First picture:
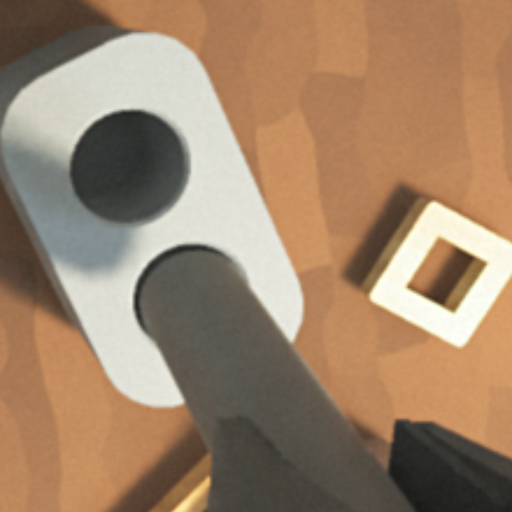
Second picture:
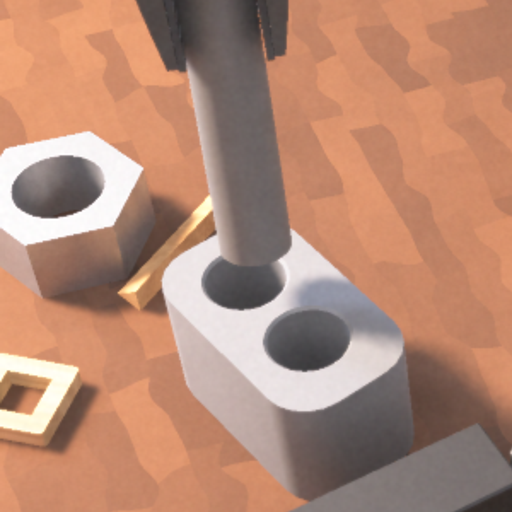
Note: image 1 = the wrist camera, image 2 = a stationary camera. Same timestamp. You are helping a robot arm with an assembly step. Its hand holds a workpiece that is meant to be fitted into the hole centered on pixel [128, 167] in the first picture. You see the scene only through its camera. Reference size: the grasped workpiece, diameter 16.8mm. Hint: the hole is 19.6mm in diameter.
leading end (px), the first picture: x=192, y=299
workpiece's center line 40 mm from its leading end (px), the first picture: x=271, y=428
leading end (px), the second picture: x=256, y=245
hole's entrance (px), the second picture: x=308, y=338
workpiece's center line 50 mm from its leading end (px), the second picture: x=225, y=60
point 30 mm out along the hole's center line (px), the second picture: x=293, y=249
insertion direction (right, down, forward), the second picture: [-0.04, 0.67, 0.74]
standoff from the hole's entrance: 0.014 m
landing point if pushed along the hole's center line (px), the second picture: x=264, y=287
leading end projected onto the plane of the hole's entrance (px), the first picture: x=168, y=276
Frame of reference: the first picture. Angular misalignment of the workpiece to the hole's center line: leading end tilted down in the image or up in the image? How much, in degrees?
up, 9°
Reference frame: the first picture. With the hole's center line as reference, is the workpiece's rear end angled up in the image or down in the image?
down
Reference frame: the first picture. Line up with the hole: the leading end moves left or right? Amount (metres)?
left, 0.008 m
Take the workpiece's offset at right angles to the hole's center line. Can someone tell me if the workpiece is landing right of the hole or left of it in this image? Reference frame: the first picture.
It's landing right of it.
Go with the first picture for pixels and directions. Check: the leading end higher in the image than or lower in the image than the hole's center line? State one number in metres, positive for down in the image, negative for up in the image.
+0.019
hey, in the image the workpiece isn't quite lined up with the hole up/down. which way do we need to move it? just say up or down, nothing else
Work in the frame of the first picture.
up
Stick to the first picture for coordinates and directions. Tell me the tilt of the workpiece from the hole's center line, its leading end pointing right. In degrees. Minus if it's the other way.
+1
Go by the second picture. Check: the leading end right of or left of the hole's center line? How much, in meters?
left, 0.008 m
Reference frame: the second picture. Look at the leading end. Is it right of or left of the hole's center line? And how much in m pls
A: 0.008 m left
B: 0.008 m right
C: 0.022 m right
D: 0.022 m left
A
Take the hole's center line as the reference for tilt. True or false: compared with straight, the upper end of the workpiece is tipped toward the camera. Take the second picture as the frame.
False
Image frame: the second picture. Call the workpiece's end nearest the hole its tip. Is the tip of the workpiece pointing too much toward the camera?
Yes
